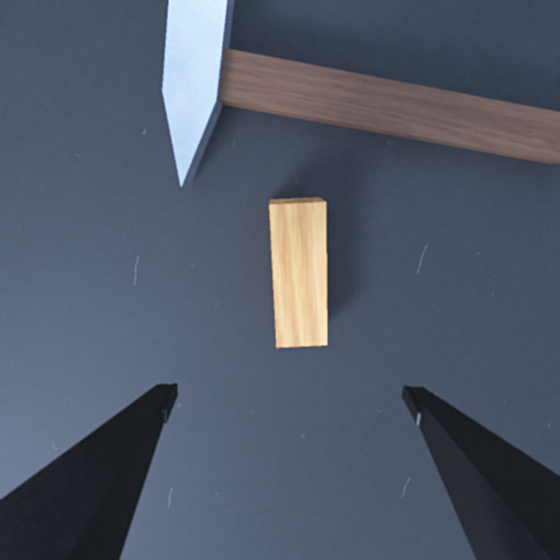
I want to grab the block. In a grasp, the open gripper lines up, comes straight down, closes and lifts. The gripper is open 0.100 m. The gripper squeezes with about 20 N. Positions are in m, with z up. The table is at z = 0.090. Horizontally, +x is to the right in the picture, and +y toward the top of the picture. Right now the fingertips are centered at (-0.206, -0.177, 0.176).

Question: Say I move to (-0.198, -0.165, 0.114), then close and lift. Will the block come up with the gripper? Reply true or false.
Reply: true

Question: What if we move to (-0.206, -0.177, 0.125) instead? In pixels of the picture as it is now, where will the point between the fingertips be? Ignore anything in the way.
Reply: (286, 340)

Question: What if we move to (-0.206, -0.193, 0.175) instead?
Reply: (290, 419)
